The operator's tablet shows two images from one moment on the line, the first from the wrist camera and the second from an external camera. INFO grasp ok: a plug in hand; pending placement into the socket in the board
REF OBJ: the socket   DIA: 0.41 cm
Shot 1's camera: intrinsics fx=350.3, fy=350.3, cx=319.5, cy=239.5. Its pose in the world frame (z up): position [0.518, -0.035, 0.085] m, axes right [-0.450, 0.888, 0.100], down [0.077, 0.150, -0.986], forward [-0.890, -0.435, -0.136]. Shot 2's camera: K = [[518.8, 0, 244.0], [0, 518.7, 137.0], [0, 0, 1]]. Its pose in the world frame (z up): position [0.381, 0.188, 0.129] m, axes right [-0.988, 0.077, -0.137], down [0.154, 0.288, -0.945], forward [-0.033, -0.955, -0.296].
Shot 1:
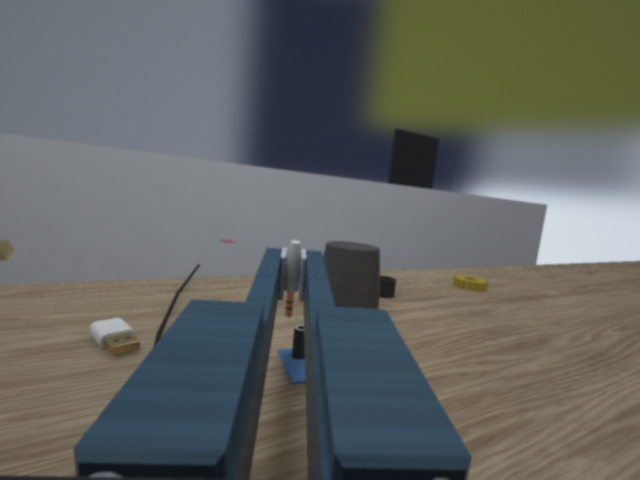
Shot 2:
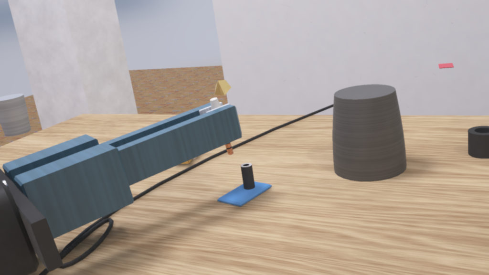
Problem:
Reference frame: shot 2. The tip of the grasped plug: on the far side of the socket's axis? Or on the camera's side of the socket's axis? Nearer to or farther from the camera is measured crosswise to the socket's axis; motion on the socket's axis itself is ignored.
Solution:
far side
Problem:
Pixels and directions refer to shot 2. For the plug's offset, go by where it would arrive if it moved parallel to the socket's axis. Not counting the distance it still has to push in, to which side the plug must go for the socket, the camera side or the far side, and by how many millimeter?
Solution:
To the camera side, 3.1 mm.
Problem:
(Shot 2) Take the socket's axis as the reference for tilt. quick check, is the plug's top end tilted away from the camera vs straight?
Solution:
no
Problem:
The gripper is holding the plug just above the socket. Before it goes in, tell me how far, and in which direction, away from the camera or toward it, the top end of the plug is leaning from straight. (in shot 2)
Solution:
5 degrees, toward the camera
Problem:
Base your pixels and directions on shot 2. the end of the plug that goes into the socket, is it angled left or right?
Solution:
right
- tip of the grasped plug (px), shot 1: [288, 316]
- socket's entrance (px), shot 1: [301, 327]
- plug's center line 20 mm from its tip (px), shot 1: [292, 277]
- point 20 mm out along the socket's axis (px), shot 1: [305, 288]
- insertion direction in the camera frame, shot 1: [-0.10, 0.99, 0.14]
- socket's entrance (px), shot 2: [246, 165]
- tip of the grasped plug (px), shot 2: [231, 154]
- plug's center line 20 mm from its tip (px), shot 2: [221, 125]
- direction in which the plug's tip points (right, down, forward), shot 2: [0.27, 0.89, 0.38]
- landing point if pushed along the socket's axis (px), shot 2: [232, 165]
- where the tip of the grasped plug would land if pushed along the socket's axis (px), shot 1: [287, 331]
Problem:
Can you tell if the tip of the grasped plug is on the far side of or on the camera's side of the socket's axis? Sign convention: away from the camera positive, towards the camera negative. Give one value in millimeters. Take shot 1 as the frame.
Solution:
-5.6
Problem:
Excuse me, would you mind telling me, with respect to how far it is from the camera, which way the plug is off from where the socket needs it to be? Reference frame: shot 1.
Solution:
Too near the camera
